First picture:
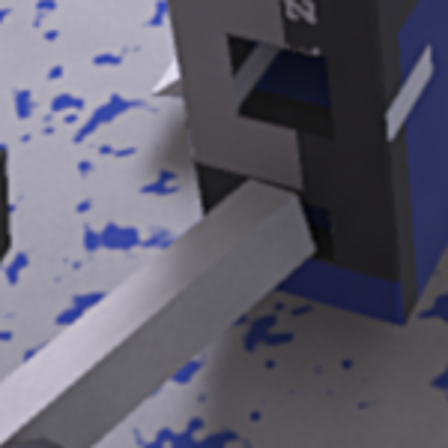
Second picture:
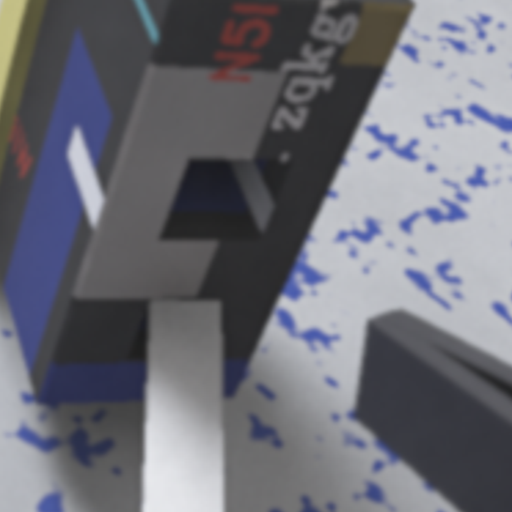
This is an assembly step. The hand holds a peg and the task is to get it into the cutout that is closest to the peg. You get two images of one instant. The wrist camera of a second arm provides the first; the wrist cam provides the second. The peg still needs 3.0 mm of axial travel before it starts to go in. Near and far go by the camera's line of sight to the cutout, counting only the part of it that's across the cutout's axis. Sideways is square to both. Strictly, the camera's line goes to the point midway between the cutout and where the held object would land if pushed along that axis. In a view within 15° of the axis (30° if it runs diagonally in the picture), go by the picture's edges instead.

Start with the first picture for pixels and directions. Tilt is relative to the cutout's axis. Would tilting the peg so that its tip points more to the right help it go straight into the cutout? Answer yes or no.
no

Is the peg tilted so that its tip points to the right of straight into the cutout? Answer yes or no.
yes

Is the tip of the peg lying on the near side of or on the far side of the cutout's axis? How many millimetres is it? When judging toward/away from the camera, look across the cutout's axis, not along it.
Near side, 4.4 mm

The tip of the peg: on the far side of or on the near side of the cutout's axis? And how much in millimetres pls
Near side, 4.4 mm

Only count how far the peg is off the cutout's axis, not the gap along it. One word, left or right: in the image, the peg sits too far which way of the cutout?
left

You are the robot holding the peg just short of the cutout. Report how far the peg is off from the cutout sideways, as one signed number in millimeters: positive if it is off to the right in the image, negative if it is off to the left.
-2.7 mm

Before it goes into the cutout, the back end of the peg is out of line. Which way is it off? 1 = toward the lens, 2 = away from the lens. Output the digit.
2

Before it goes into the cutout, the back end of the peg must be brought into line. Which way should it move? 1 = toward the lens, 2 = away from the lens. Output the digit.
1

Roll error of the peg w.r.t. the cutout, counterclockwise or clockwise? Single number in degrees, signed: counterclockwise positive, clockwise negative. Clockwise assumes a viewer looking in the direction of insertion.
+16

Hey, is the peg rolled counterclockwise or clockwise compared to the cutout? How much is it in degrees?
Counterclockwise, 16 deg

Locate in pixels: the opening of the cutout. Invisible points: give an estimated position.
[298, 227]

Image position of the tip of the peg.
[282, 214]

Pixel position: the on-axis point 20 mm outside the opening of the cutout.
[226, 342]

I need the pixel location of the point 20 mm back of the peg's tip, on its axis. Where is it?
[168, 311]

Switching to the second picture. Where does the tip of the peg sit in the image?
[185, 325]

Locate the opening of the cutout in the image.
[170, 335]

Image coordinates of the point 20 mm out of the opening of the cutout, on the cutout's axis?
[214, 453]

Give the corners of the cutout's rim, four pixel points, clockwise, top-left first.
[145, 310], [215, 309], [194, 358], [126, 360]

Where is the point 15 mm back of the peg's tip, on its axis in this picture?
[184, 411]

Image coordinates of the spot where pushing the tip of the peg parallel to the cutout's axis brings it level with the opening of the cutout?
[179, 308]

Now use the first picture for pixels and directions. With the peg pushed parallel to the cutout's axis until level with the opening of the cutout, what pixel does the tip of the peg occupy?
[292, 198]
